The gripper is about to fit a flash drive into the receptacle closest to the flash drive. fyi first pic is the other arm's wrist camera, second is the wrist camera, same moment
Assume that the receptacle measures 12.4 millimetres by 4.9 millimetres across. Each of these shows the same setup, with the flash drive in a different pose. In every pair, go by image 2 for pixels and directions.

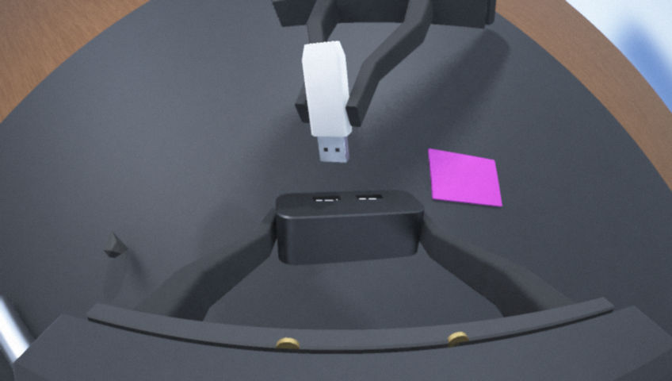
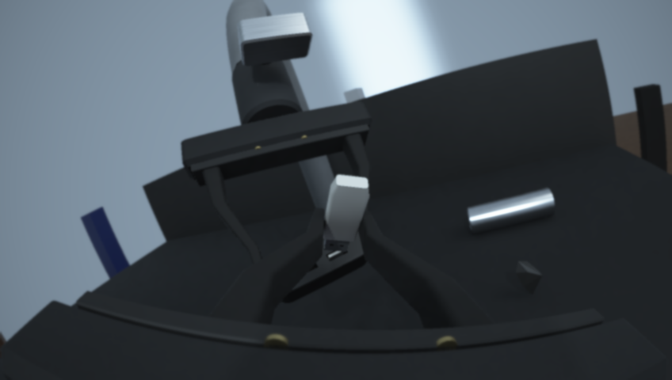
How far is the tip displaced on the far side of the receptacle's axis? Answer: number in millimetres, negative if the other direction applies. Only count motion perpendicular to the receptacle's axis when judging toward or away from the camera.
-3.8
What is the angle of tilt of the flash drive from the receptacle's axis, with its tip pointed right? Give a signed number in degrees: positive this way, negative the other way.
-4
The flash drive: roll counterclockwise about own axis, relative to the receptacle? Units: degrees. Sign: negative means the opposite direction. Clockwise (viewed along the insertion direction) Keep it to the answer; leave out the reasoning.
-31
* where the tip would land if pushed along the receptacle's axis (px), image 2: (333, 259)

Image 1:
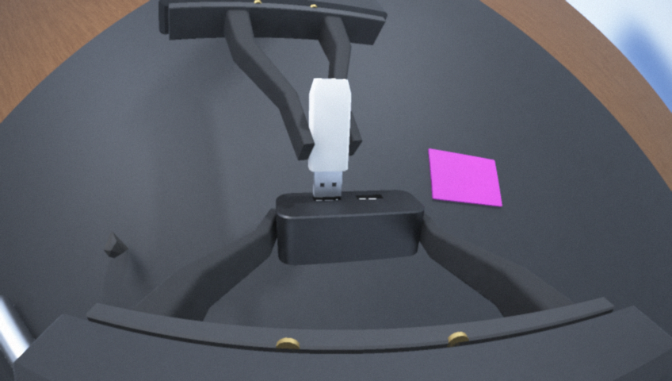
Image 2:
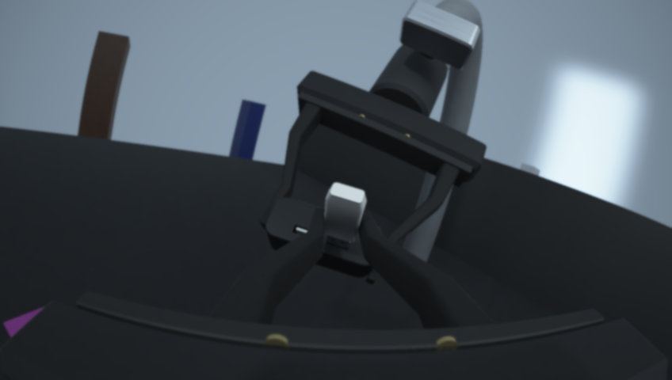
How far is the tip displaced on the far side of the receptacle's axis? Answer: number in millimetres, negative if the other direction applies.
0.0
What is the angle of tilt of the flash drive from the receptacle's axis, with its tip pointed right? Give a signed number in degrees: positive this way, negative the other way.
0
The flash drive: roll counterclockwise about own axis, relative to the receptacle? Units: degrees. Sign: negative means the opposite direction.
0
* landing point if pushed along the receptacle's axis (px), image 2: (338, 242)

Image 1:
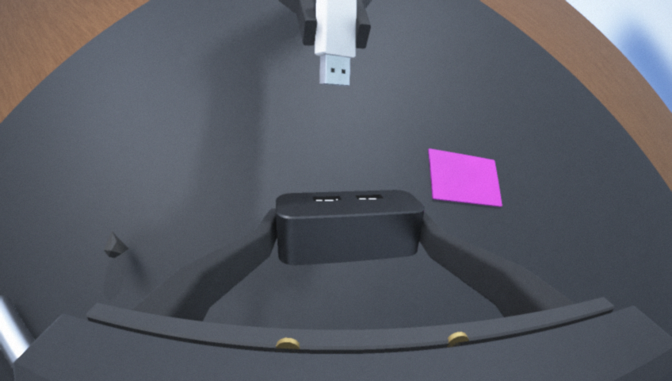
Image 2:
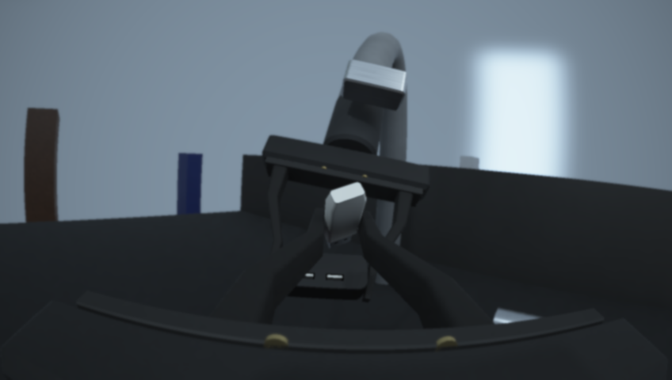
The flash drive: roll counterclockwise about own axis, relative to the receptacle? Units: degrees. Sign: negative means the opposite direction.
25
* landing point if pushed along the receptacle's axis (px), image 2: (332, 277)

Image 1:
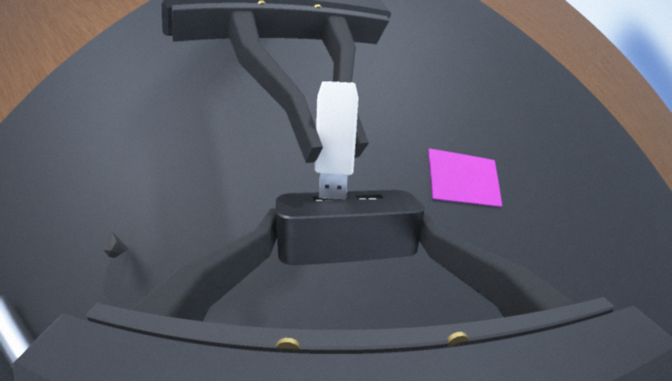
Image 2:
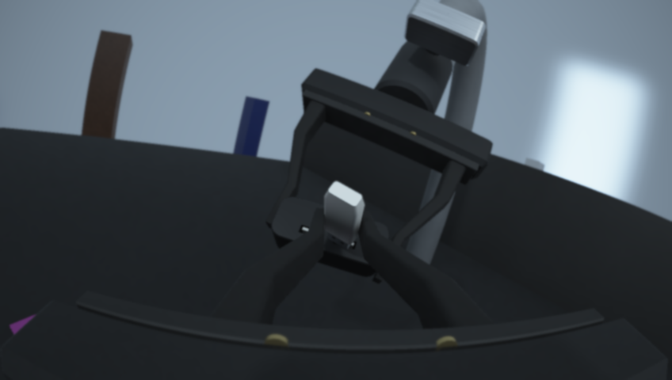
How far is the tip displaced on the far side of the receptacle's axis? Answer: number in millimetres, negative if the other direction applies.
0.2
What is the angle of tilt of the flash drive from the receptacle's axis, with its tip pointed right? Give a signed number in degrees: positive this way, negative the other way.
1
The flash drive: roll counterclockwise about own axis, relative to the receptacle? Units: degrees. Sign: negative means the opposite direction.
-15
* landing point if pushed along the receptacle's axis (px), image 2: (339, 241)

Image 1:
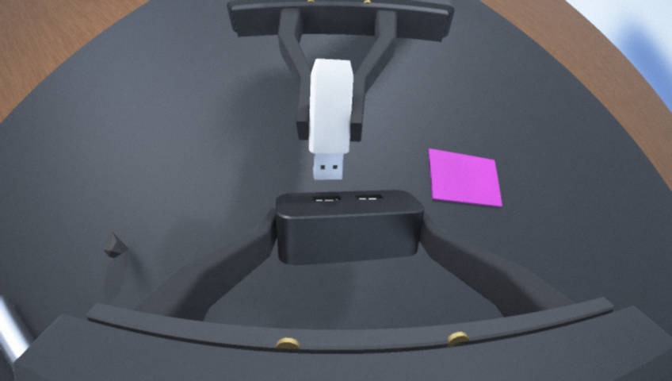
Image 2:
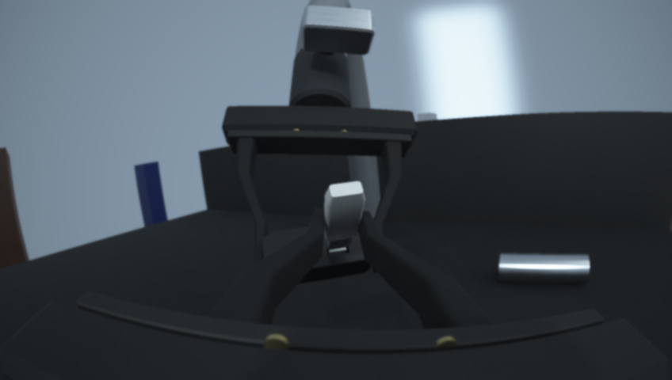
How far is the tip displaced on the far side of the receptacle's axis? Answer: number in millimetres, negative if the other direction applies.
0.0
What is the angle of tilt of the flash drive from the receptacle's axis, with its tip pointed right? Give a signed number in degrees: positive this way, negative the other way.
0
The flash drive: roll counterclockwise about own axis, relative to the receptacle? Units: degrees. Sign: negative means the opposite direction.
0
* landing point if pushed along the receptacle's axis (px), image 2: (338, 250)

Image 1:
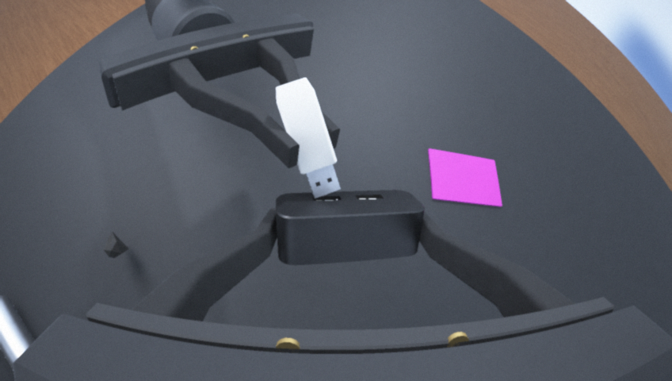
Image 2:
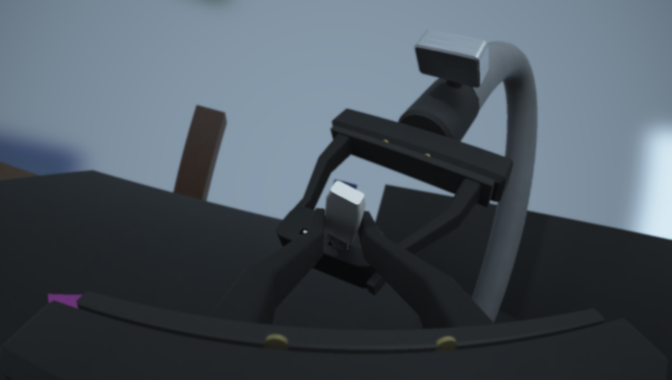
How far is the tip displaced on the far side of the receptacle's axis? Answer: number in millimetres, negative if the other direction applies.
0.1
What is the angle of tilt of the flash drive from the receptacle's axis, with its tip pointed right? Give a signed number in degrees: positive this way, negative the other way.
-9
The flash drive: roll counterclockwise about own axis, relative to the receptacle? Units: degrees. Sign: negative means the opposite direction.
0
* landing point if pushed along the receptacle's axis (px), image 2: (338, 244)
